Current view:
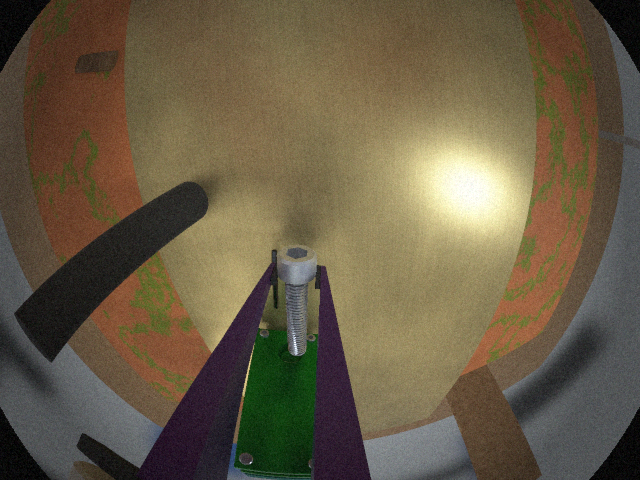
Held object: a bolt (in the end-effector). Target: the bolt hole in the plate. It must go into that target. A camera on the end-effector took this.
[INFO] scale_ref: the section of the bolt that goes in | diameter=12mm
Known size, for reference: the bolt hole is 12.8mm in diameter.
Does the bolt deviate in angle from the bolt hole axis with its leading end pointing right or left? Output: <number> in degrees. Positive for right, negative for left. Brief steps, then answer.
Leading end at (297, 349)
50 mm back along its center line: (296, 291)
If it were straight, that would be at (305, 291)
The difference has a component of 8.9 px left
At about 1.95 px/mm, that's 8.9 / 1.95 = 4.6 mm
Its back end leans asin(4.6 / 50) = 5° that way, so its leading end points right
Answer: 5

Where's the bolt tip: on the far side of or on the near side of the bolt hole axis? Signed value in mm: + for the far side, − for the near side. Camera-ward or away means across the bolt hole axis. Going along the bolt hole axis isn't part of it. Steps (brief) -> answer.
Leading end at (297, 349), bolt hole at (290, 352)
Gap along the axis ≈ 0.7 mm
Pushed straight in, it lands at (297, 349)
Its miss has a component of 3.9 px to the far side
Scale that way ≈ 1.19 px/mm
Offset = 3.9 / 1.19 = 3.3 mm
Answer: 3.3
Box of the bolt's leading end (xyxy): [288, 342, 306, 356]
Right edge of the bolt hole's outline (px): (300, 354)
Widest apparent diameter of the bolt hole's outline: 20 px
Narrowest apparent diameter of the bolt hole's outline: 15 px
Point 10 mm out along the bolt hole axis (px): (291, 343)
